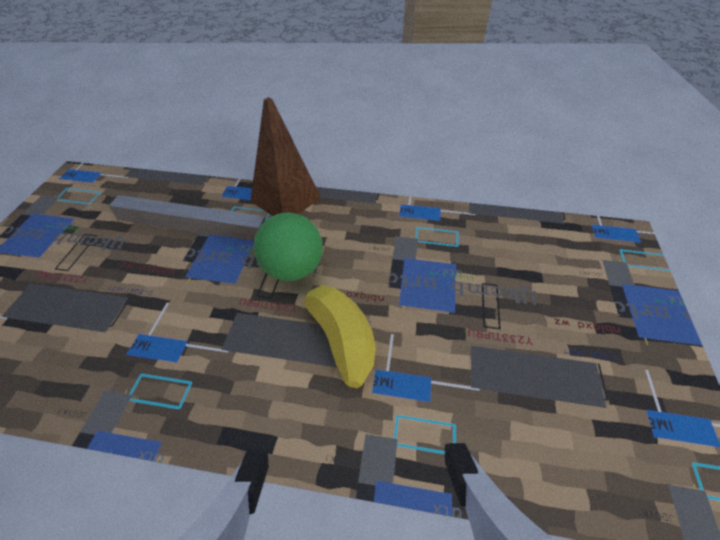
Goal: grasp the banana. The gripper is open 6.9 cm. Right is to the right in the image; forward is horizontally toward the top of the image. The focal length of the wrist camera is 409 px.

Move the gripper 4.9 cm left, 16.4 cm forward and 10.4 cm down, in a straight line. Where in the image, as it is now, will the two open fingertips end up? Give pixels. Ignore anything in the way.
[259, 290] and [341, 288]

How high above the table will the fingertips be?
0.6 cm

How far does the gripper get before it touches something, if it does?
About 15.1 cm

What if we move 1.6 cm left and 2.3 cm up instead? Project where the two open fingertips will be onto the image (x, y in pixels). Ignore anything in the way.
[210, 438] and [408, 432]

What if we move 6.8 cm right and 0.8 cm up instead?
[445, 452] and [626, 446]
